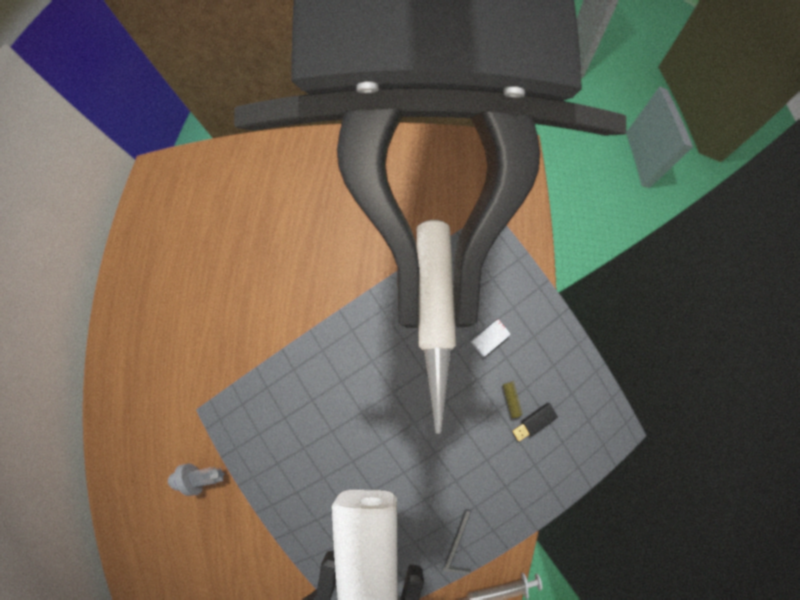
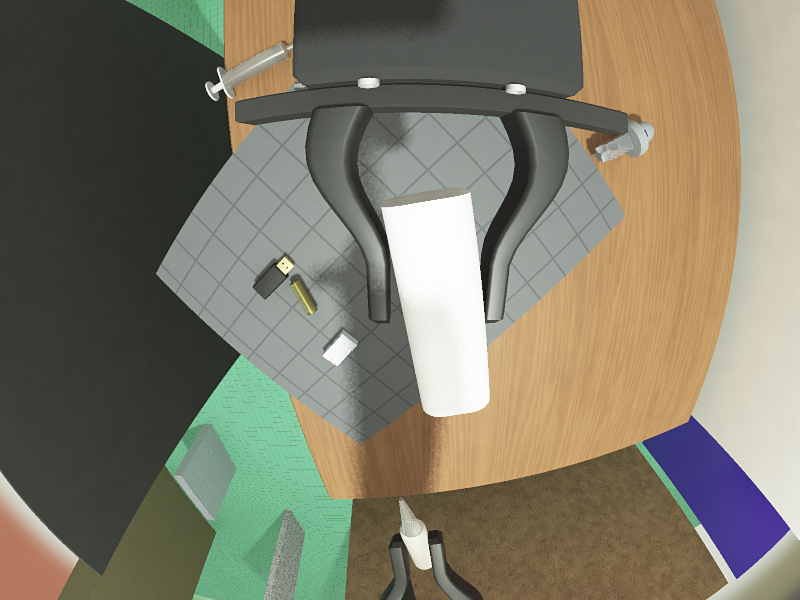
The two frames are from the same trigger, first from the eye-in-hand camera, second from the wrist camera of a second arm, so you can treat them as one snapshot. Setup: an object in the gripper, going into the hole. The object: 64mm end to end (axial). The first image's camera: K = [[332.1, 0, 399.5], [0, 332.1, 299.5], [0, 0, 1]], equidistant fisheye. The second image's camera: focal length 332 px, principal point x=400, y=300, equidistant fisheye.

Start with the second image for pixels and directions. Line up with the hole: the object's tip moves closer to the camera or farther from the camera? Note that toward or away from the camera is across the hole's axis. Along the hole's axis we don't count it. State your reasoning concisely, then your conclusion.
The second image: tip at x=400, y=499, hole at x=448, y=399
The first image: tip at x=438, y=433, hole at x=371, y=501
Let g be the gap along the axis, d the offset away from the second image's camera, and s the offset to the right in the second image
s ≈ -23.2 mm
In the second image it looks 33.5 mm out along the axis: 0.75 g - 0.66 d - 0.09 s = 33.5
In the first image it looks 19.1 mm out along the axis: 0.94 g + 0.34 d + 0.07 s = 19.1
Solving: g = 27.8 mm, d = -16.0 mm
Final answer: farther

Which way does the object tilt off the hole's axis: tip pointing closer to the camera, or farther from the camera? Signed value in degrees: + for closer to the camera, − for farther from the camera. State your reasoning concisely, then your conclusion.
Tip at x=400, y=499
50 mm back along its center line: x=421, y=551
If it were straight, that would be at x=421, y=551
The difference has a component of 0.0 px closer to the camera
At about 1.84 px/mm, that's 0.0 / 1.84 = 0.0 mm
Its tail end leans asin(0.0 / 50) = 0° that way
Final answer: 0
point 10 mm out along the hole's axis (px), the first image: x=370, y=475
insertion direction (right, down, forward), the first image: [0.00, 0.97, -0.25]
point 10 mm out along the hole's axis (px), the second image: x=451, y=420
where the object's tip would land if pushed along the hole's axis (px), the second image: x=383, y=450
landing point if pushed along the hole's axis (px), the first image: x=437, y=521

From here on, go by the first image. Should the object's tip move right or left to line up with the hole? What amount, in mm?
21.0 mm left

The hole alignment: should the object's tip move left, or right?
left
